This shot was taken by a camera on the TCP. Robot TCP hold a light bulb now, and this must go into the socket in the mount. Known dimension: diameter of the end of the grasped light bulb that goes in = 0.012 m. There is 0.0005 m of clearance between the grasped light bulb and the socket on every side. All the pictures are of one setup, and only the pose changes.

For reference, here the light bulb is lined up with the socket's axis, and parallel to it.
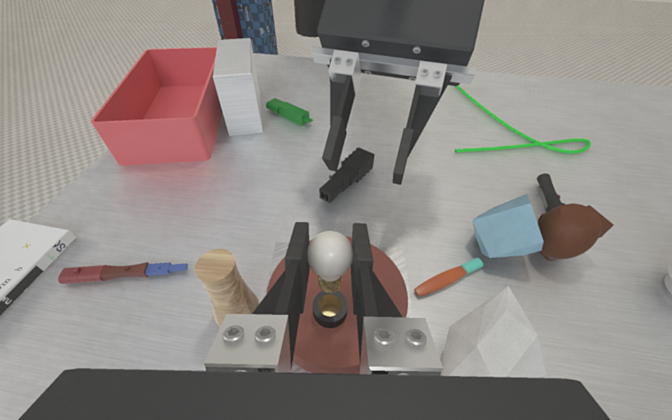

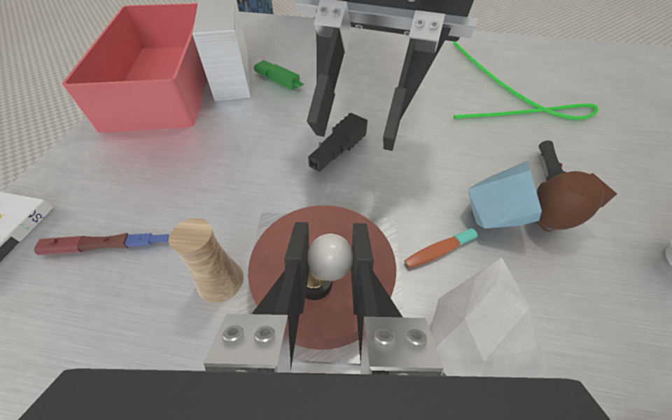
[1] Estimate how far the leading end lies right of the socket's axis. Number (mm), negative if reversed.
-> -0.7

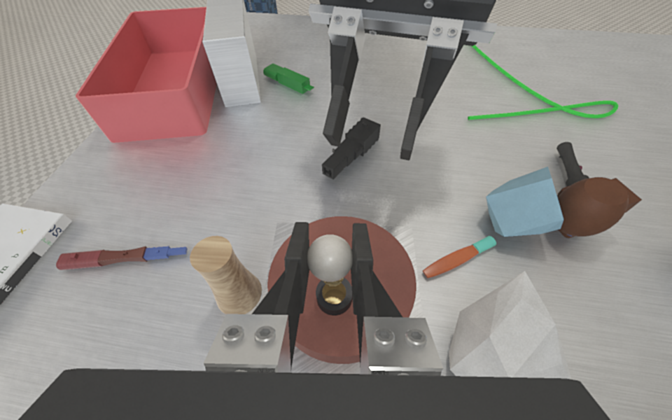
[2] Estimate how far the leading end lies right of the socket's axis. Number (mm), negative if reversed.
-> -0.2

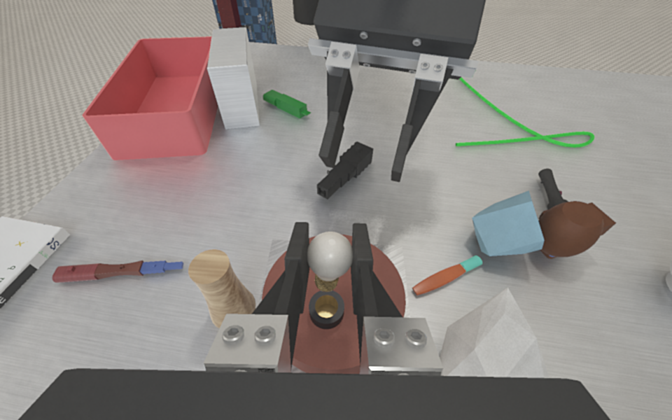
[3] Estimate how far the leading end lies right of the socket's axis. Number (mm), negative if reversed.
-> +0.1

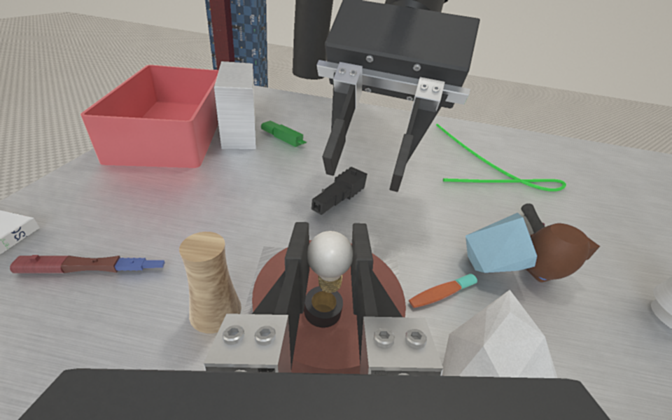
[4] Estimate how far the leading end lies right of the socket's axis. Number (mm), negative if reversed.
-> +1.6

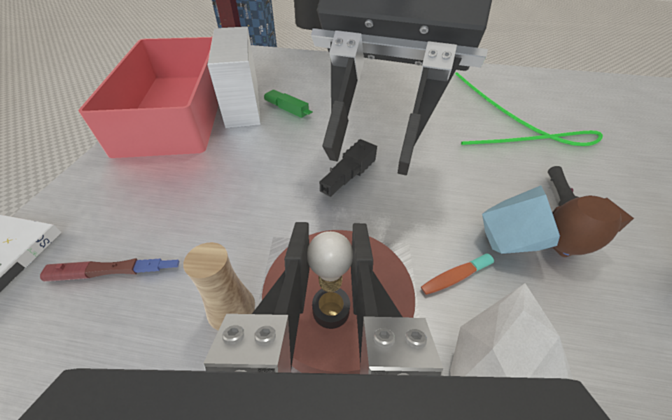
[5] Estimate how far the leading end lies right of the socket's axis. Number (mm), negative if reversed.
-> -0.4

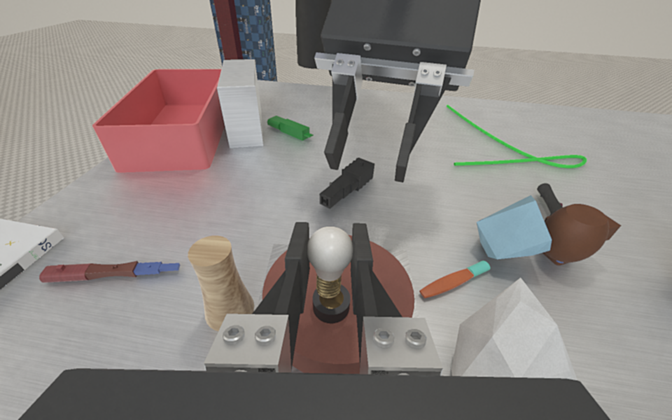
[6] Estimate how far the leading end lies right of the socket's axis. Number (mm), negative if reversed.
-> -1.7

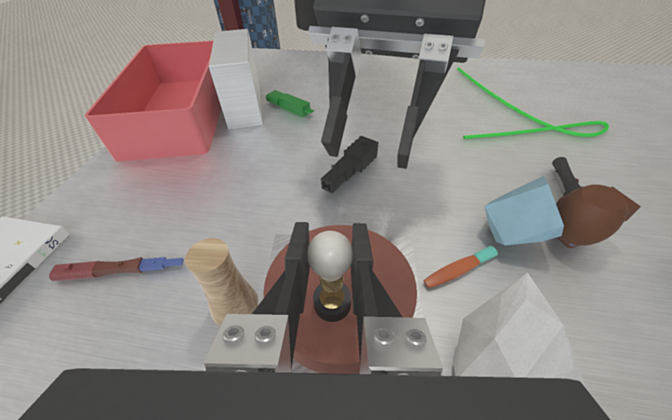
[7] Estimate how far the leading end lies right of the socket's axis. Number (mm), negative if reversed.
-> +0.3
